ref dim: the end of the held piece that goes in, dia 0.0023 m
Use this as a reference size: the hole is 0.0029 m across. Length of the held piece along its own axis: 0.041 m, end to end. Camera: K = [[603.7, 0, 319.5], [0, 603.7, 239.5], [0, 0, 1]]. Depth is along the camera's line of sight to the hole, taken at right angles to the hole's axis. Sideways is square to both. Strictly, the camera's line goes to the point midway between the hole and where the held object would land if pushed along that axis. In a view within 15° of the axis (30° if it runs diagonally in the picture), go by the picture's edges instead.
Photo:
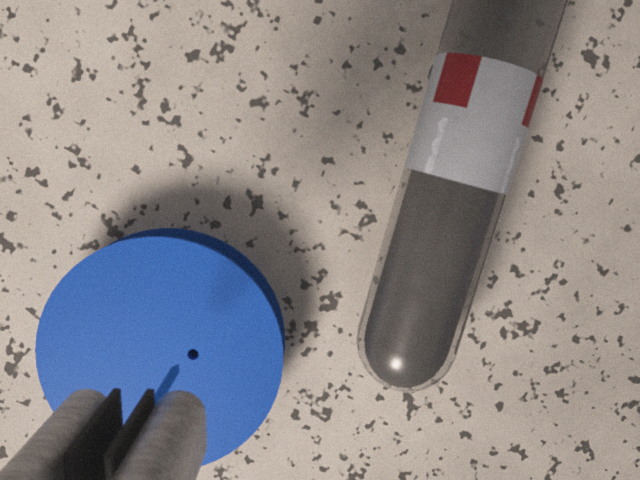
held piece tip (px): [178, 364]
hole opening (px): [193, 354]
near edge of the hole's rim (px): [195, 349]
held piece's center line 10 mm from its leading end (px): [167, 382]
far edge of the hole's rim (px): [190, 359]
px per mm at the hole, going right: 3.8
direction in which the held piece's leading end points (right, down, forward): [0.02, -0.21, 0.98]
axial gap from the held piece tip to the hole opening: 12 mm
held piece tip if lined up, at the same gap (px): [184, 372]
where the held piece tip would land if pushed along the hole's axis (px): [187, 347]
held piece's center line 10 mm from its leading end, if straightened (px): [169, 380]
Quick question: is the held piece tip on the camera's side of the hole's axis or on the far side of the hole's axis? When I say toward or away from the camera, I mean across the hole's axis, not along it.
camera's side
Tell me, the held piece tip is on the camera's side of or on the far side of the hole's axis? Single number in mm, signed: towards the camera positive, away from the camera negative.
1
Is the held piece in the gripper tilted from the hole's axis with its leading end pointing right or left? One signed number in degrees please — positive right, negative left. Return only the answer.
1
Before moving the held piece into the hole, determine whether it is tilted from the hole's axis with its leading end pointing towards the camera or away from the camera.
towards
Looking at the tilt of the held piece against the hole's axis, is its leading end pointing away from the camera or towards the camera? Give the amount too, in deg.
4° towards
